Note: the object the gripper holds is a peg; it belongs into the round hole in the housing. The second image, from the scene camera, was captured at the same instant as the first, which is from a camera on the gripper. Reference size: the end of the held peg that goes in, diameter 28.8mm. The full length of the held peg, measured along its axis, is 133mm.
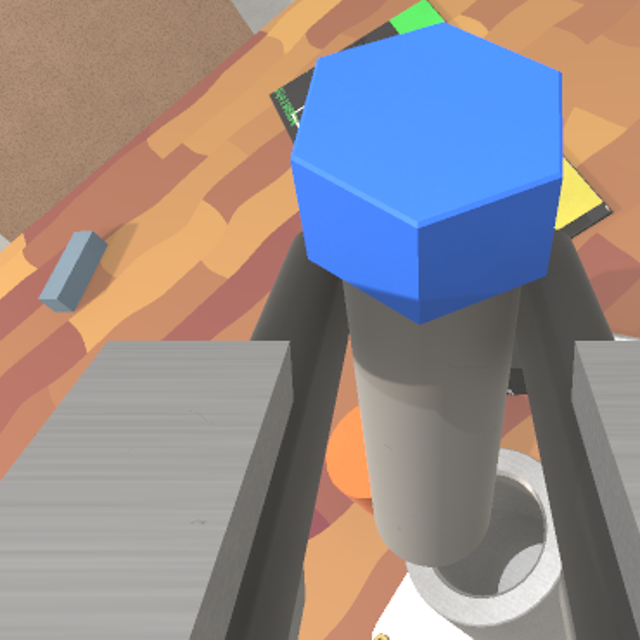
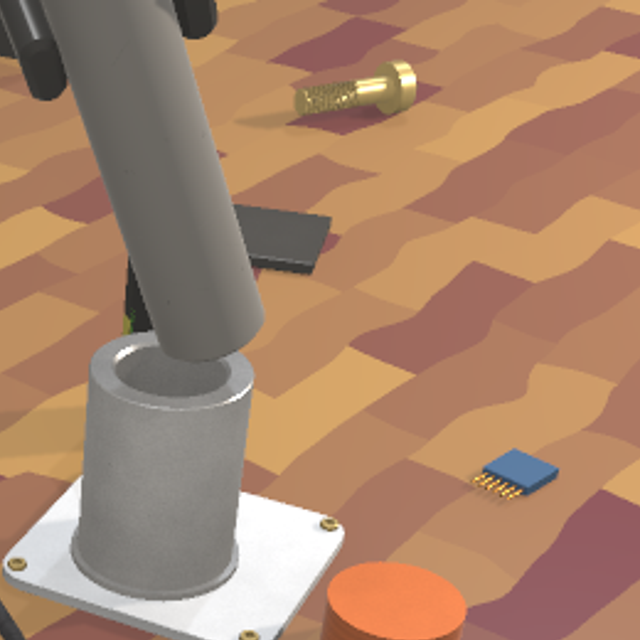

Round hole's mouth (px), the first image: (485, 531)
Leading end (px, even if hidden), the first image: (432, 510)
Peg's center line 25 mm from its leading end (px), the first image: (432, 467)
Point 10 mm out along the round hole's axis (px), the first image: (472, 517)
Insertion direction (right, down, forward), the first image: [0.36, 0.59, 0.73]
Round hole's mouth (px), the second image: (171, 368)
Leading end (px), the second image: (213, 334)
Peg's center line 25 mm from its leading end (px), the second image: (188, 256)
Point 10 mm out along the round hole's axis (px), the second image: (174, 335)
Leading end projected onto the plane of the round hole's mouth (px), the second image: (209, 371)
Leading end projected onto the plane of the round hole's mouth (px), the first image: (448, 525)
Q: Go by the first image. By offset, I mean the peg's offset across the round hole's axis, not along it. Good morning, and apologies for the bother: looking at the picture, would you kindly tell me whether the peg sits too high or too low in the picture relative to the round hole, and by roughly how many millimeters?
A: Too high, by 2.7 mm
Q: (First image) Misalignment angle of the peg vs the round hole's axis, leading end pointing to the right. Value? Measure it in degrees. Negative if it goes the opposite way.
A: -21
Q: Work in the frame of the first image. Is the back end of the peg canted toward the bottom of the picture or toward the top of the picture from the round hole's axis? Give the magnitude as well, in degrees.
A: Up, 1 deg
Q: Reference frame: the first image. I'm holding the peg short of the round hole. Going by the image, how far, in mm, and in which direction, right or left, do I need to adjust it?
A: 9.9 mm, right
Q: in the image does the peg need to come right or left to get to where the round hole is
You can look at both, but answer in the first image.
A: right
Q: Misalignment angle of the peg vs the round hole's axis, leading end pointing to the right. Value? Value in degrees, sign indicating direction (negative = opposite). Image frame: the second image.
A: 20
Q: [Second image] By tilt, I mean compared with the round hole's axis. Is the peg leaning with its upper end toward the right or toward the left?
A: Its upper end is leaning toward the left.
